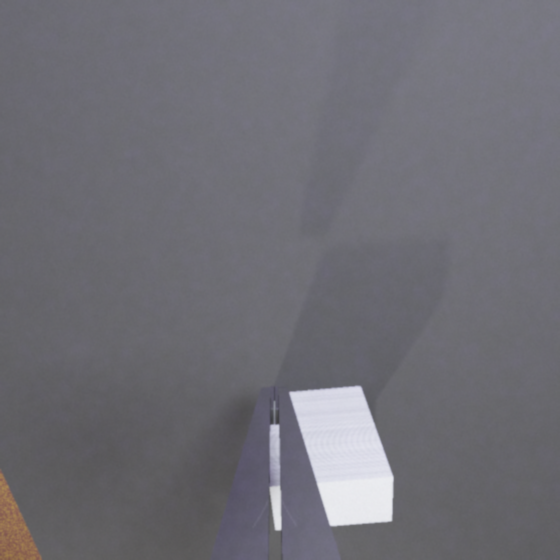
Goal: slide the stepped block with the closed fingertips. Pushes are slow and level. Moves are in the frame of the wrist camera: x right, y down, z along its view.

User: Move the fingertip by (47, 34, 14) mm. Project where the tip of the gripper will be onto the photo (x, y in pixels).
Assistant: (367, 451)

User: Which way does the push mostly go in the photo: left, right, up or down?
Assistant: right

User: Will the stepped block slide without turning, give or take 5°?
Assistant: No

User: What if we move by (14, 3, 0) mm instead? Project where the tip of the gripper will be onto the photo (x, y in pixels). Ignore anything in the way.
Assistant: (304, 399)
